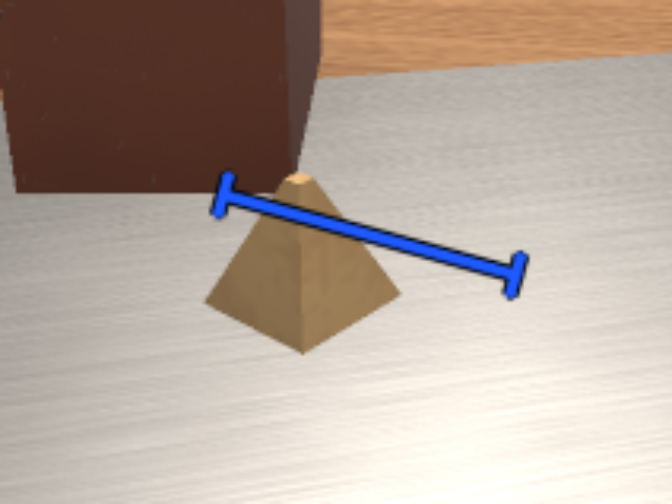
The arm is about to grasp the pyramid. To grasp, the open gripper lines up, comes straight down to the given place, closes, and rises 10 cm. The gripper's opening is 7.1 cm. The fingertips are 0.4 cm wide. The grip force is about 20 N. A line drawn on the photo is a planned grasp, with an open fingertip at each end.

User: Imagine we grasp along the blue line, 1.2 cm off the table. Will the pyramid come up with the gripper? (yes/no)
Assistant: no
